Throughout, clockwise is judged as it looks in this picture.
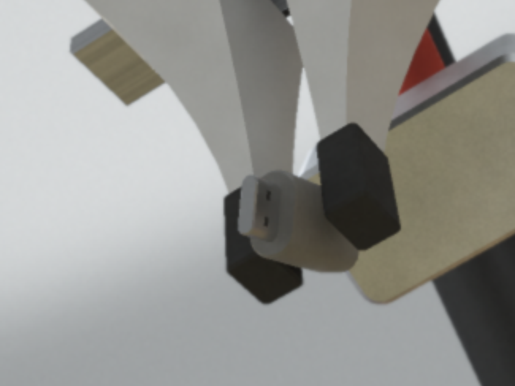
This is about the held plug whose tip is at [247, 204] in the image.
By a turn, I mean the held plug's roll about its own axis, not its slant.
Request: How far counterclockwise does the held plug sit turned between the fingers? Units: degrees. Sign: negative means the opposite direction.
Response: -28

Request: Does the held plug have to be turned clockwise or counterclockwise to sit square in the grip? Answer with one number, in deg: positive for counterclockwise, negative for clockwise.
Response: 28
